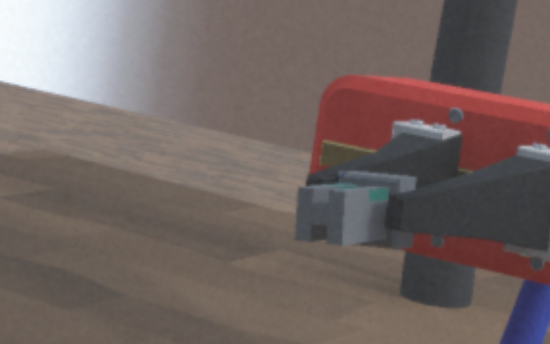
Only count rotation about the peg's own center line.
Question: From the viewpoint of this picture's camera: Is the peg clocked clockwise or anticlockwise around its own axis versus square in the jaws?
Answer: Anticlockwise
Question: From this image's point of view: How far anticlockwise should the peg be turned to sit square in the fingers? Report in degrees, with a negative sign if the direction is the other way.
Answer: -6
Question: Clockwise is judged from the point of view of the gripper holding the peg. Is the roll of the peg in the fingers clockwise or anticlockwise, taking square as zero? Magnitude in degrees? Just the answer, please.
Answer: 6° clockwise
